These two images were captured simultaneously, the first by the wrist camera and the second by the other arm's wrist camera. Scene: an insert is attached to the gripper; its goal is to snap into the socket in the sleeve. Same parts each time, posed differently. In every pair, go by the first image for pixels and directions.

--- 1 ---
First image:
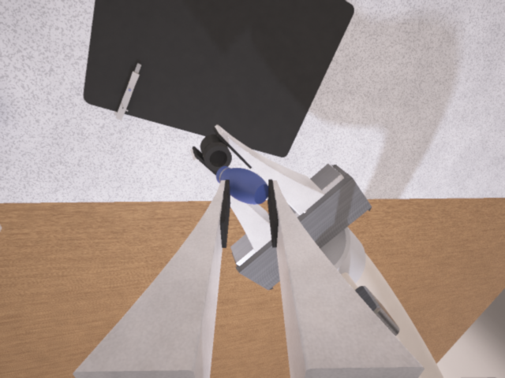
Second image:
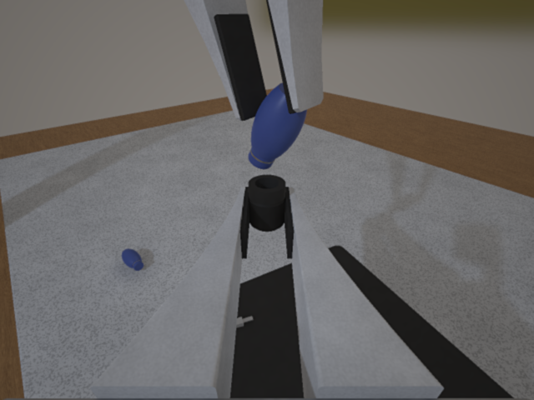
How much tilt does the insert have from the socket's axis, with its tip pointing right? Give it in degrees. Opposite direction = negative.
-26
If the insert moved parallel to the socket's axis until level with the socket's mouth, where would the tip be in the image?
[219, 165]
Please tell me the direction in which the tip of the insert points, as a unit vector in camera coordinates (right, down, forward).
[-0.69, -0.34, 0.64]

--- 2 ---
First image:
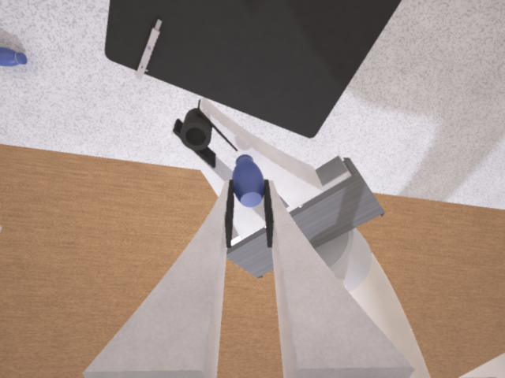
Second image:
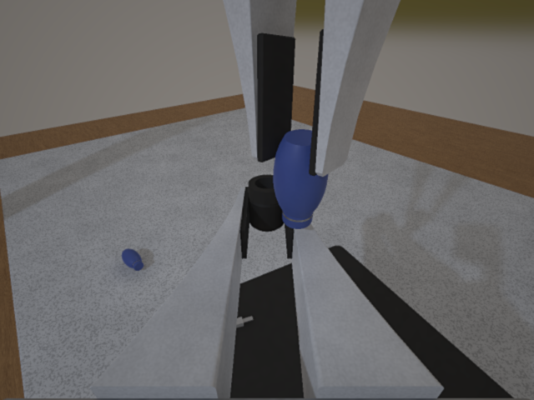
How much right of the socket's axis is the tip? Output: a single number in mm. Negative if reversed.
30.5
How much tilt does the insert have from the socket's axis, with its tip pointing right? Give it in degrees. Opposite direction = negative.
-4
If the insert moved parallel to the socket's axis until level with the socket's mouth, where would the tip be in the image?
[244, 160]
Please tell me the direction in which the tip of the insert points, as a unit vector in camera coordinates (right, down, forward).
[-0.13, -0.68, 0.72]

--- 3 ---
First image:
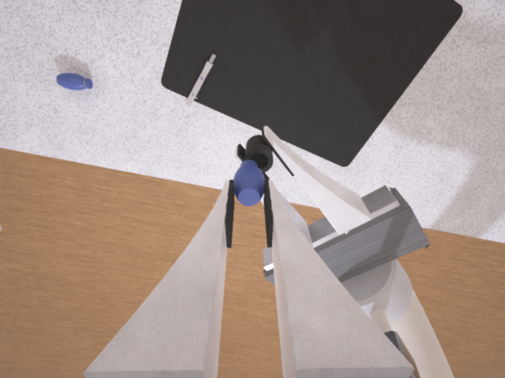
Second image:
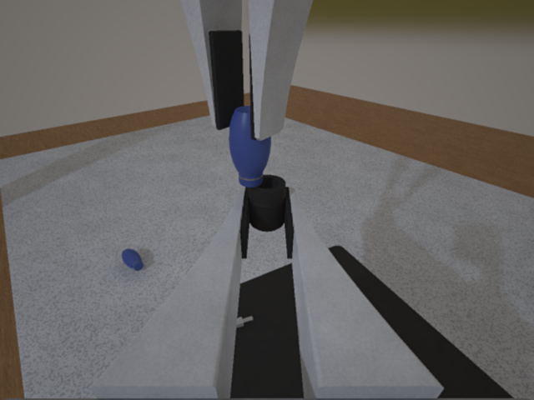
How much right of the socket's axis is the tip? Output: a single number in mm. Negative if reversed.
-6.7
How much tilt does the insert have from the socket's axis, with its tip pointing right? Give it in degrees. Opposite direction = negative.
-1
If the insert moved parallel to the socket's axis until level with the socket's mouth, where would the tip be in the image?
[248, 167]
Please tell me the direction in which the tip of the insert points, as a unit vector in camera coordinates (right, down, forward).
[-0.01, -0.54, 0.84]

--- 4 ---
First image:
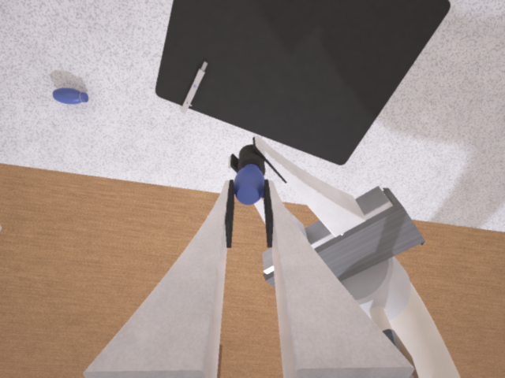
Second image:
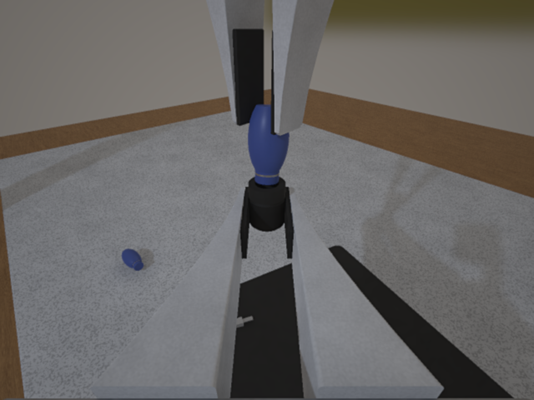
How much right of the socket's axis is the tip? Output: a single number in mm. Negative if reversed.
-0.1
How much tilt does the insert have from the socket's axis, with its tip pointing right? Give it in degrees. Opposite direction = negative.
4
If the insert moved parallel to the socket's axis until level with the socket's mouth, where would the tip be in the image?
[251, 171]
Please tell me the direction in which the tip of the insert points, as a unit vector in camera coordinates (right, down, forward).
[0.05, -0.43, 0.90]
